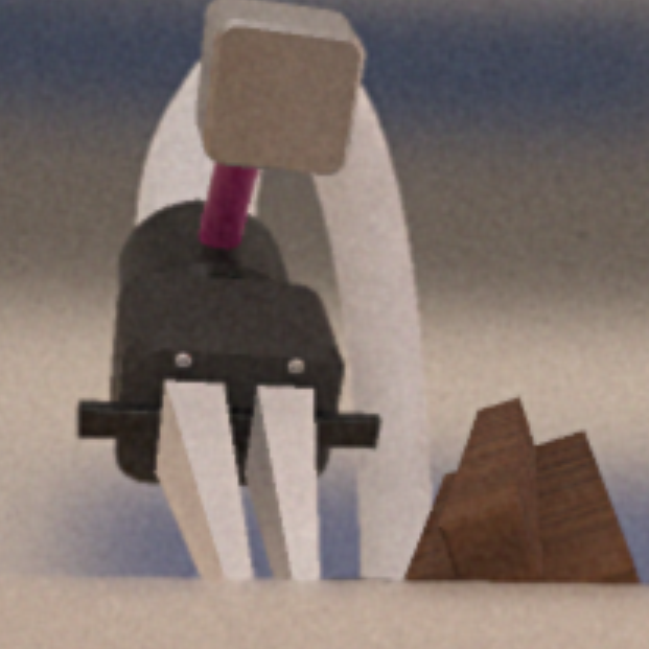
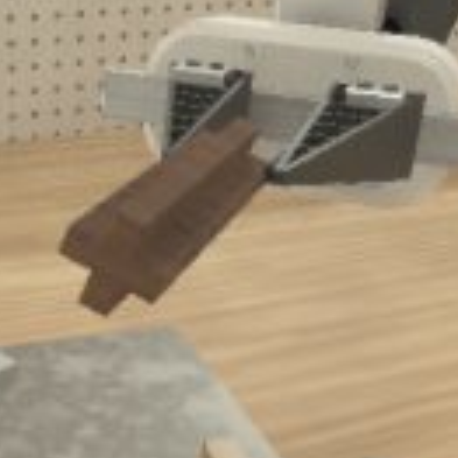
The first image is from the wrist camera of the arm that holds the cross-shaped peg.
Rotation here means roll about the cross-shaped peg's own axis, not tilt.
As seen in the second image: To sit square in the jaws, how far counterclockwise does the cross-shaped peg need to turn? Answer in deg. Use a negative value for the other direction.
18.8
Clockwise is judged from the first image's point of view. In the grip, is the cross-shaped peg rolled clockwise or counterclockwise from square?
counterclockwise
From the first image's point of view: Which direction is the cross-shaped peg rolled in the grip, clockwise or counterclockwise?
counterclockwise
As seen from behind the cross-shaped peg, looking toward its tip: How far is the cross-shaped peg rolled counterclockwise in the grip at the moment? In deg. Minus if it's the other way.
18.8
